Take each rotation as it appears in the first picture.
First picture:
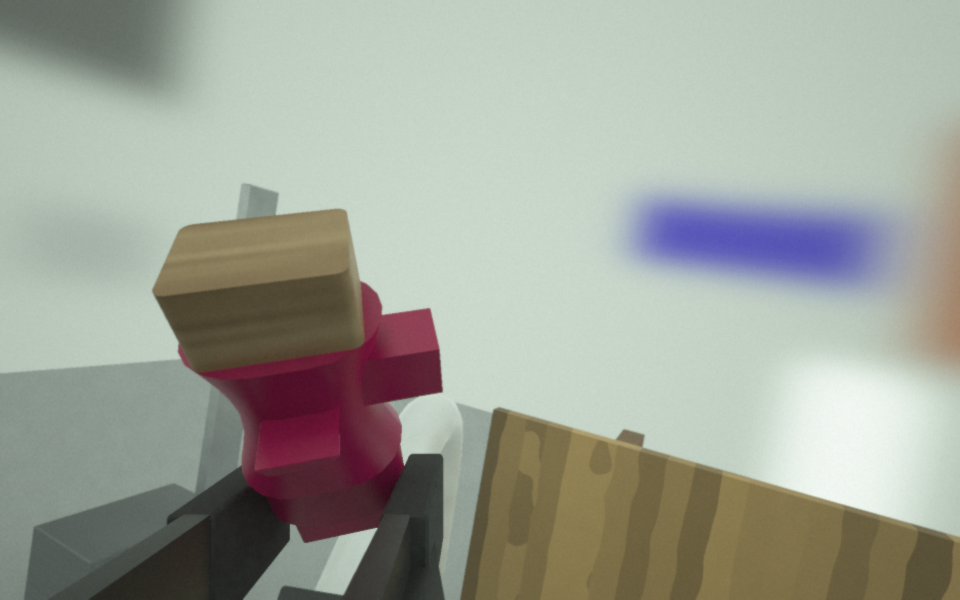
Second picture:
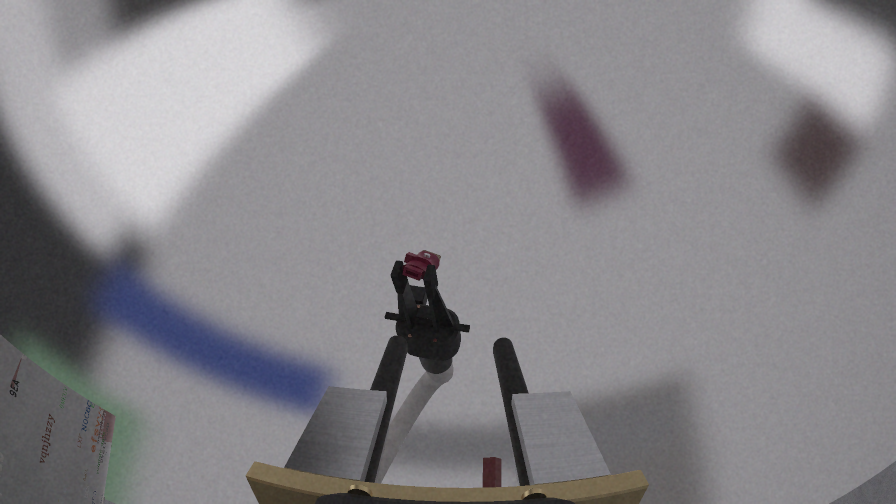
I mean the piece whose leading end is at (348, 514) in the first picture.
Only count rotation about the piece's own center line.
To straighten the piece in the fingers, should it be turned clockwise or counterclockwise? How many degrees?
clockwise, 13 degrees
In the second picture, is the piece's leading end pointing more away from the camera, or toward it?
toward
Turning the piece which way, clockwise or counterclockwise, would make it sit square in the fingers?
clockwise
